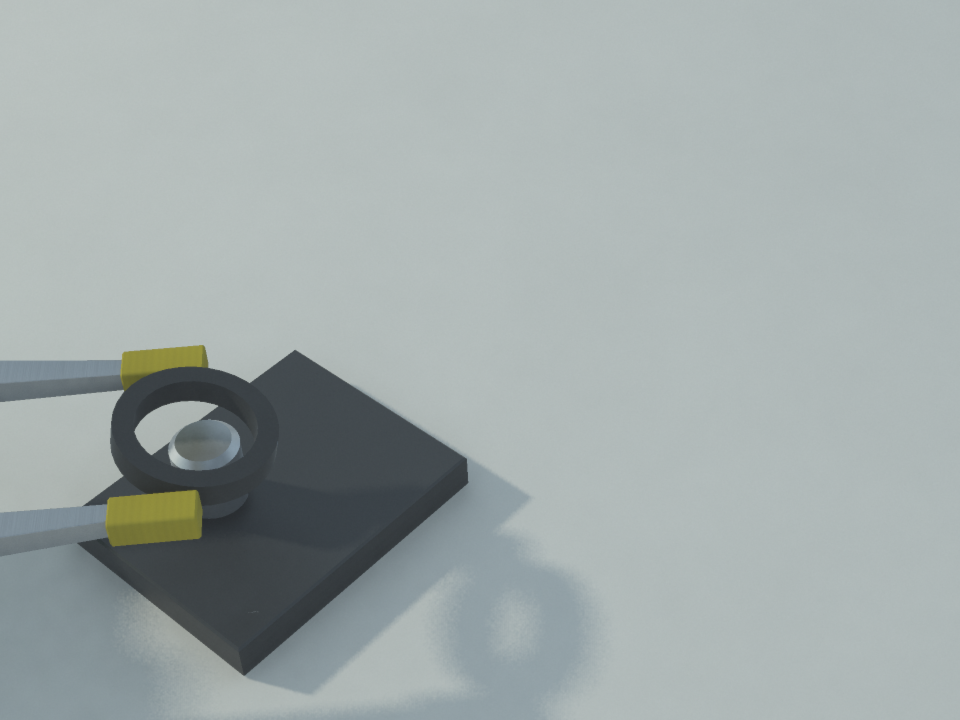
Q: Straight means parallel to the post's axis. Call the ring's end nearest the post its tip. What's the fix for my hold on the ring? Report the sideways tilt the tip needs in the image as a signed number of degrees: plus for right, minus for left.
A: 12°
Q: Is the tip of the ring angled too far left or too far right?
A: Too far left
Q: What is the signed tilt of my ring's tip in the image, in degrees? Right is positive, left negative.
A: -12°
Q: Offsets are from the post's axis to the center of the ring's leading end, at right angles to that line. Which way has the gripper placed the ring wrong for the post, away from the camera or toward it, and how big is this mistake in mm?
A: Toward the camera, 12.0 mm.
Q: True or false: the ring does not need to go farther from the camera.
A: False
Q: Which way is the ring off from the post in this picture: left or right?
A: left
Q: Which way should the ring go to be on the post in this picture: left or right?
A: right
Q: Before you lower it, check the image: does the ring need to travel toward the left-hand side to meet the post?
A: No
